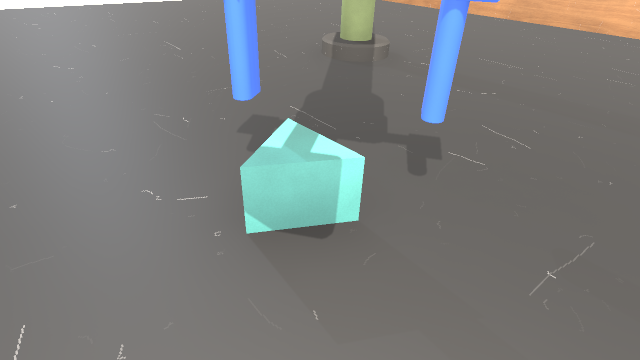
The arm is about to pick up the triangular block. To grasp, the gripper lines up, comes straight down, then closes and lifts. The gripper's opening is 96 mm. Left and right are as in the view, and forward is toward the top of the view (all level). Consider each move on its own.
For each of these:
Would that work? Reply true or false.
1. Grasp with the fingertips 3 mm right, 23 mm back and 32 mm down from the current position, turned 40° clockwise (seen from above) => false
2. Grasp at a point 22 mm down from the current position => false
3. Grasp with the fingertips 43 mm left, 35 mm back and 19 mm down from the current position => false
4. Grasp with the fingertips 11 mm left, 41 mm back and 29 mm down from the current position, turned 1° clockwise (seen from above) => true
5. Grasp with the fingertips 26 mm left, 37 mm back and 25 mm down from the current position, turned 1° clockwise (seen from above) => true
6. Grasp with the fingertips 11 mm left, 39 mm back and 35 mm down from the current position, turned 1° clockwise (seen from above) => true
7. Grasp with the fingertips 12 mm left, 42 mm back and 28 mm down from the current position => true
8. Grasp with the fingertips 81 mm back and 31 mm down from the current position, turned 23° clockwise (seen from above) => false
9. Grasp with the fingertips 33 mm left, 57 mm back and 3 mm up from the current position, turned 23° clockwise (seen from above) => false
